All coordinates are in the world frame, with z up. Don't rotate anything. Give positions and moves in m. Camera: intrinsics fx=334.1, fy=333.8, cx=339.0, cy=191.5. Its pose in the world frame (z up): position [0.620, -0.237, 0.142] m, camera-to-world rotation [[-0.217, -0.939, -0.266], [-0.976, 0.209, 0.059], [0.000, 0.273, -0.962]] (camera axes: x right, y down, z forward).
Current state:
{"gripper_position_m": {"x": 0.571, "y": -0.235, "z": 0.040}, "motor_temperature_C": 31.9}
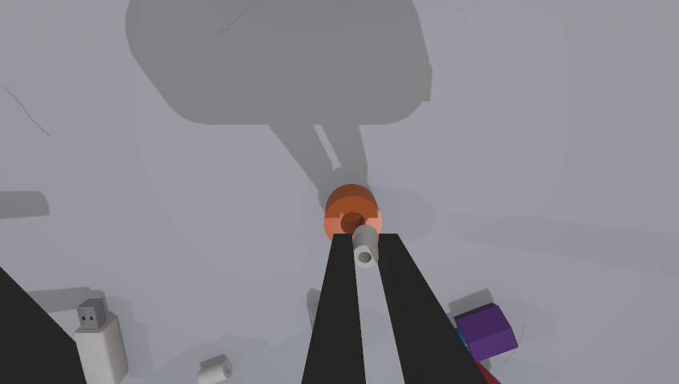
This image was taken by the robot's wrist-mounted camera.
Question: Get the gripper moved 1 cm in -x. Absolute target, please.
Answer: {"x": 0.561, "y": -0.235, "z": 0.040}
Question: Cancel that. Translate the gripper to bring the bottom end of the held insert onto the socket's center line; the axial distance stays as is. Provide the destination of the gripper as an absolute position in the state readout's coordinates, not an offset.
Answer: {"x": 0.572, "y": -0.231, "z": 0.040}
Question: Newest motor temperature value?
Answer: 31.9 C
